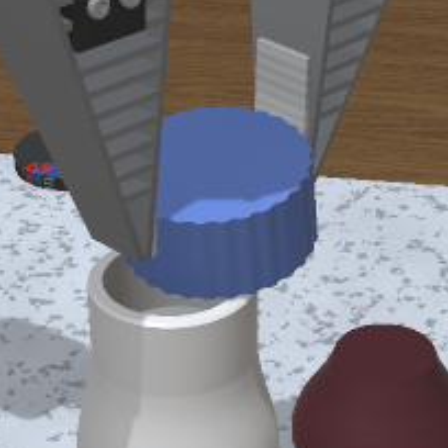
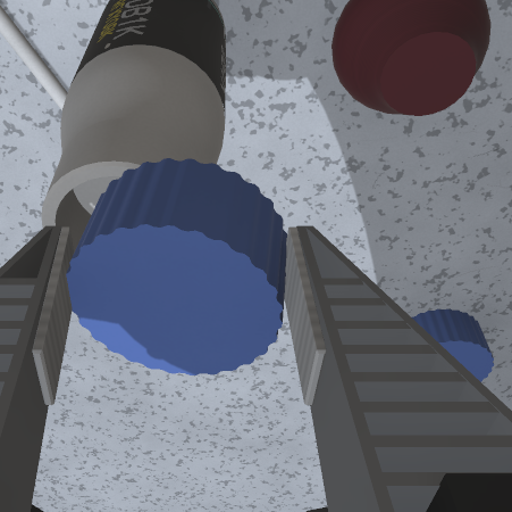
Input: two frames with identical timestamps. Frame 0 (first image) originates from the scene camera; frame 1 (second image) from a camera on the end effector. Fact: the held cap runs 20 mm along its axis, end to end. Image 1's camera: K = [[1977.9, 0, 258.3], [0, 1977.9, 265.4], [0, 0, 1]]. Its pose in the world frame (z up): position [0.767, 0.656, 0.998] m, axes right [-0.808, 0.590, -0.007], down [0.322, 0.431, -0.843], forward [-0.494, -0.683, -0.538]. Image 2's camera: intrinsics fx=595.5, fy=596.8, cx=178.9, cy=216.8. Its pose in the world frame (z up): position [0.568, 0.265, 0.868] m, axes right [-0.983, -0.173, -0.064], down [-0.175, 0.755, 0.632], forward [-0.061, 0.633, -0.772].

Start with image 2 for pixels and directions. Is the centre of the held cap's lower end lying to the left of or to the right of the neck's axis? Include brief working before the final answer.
Leading end at (188, 239), neck at (121, 230)
Gap along the axis ≈ 2.8 mm
Pushed straight on, it lands at (189, 231)
Its miss has a component of 67.4 px to the right
Scale that way ≈ 4.43 px/mm
Offset = 67.4 / 4.43 = 15.2 mm
Final answer: right
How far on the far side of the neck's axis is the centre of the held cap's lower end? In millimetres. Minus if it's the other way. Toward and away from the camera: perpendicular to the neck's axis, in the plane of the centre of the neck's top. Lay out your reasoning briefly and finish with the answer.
Image 2: leading end at (188, 239), neck at (121, 230)
Image 1: leading end at (220, 237), neck at (172, 277)
Let g be the gap along the axis, d the offset away from image 2's camera, and s the offset to the right in image 2
s ≈ 15.2 mm
In image 2 it looks -1.2 mm out along the axis: 0.66 g + 0.74 d - 0.06 s = -1.2
In image 1 it looks 8.3 mm out along the axis: 0.84 g - 0.44 d + 0.31 s = 8.3
Solving: g = 2.8 mm, d = -2.9 mm
Final answer: -2.9
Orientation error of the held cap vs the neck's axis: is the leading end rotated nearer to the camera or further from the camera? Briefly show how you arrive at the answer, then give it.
If it were straight, the held cap would be seen about 41° from end-on
It's seen about 43° from end-on
Its back end leans 43 - 41 = 2° further from the camera, so its leading end points nearer to the camera
Final answer: nearer
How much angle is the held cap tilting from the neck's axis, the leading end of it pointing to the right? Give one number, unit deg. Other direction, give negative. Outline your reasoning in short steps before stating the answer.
Leading end at (188, 239)
20 mm back along its center line: (171, 307)
If it were straight, that would be at (183, 307)
The difference has a component of 11.7 px to the left
At about 5.11 px/mm, that's 11.7 / 5.11 = 2.3 mm
Its back end leans asin(2.3 / 20) = 7° that way, so its leading end points to the right
Final answer: 7
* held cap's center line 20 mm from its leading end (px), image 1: (212, 163)
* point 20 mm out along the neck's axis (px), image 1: (169, 197)
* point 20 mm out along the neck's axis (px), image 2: (107, 295)
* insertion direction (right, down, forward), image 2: [0.06, -0.63, 0.77]
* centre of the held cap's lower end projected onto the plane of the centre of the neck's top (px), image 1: (220, 248)
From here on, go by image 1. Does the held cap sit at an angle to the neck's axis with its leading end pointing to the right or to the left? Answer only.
right
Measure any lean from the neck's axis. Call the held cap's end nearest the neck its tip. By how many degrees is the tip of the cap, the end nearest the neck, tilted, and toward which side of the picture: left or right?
4° to the right
